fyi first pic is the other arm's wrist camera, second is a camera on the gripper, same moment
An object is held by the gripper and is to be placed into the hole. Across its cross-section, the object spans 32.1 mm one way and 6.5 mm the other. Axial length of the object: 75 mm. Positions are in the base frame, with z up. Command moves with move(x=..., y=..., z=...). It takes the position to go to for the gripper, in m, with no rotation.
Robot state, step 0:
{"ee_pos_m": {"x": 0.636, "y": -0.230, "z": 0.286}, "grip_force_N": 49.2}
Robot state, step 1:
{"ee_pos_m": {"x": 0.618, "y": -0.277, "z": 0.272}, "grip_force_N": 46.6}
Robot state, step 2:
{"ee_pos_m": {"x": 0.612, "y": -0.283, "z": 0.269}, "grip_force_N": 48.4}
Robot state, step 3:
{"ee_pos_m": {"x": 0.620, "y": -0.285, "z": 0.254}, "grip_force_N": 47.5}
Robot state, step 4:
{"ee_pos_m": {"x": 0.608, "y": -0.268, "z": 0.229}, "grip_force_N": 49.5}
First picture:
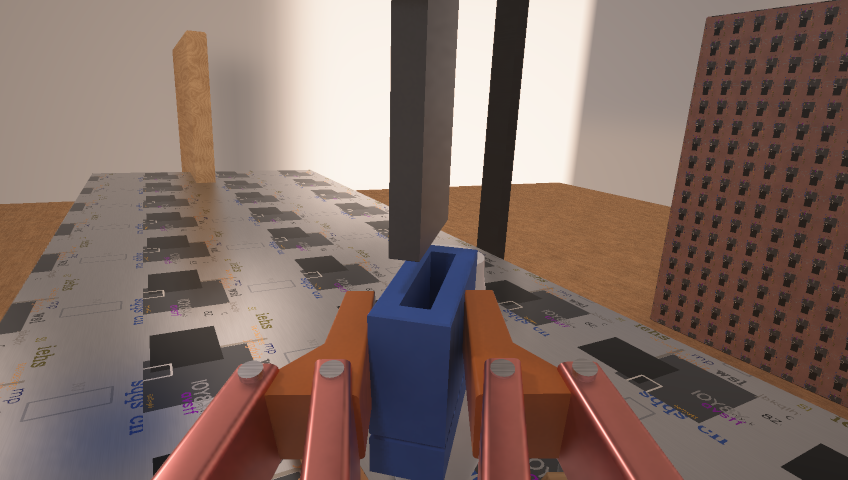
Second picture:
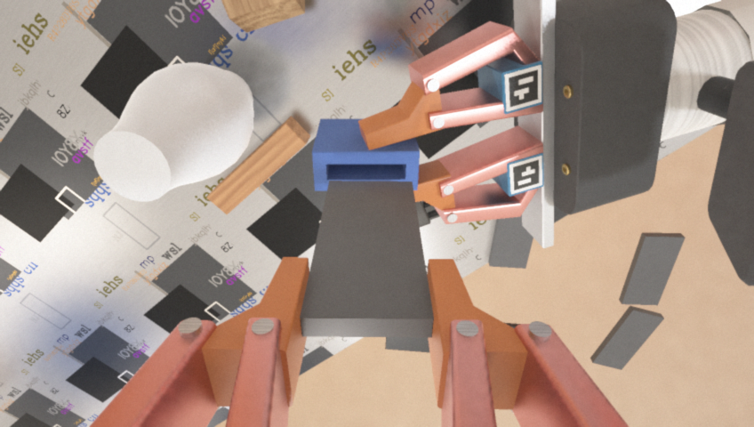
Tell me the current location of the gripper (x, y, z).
{"x": 0.608, "y": -0.268, "z": 0.229}
